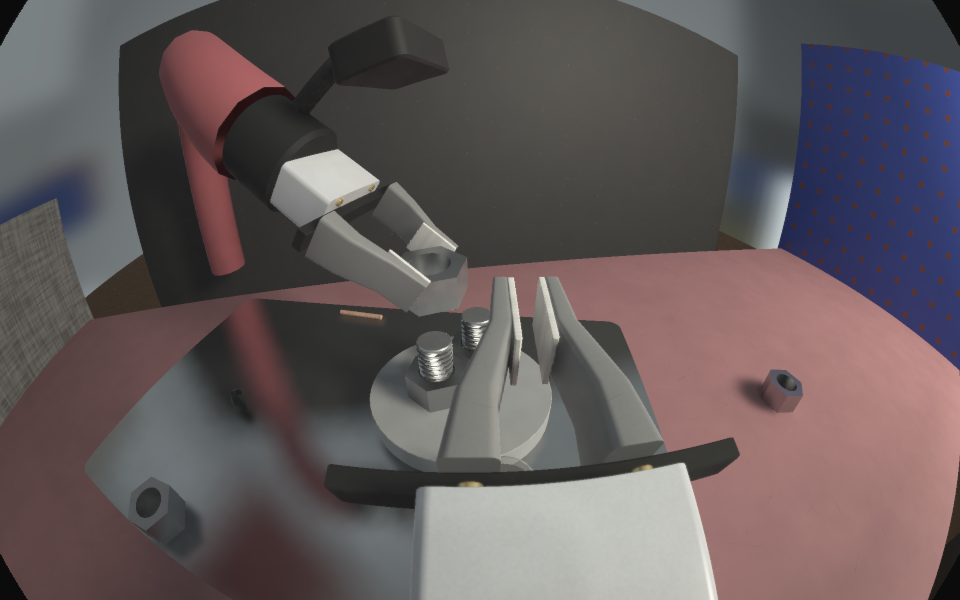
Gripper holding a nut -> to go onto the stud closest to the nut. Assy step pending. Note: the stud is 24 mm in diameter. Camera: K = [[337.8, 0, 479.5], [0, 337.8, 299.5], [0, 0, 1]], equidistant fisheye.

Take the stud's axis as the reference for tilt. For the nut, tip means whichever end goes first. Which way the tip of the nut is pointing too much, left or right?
It points too much to the right.
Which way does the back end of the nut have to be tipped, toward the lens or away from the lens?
Away from the lens
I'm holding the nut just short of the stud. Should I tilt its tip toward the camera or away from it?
Toward the camera.
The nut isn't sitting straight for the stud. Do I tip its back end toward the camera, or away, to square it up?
Away
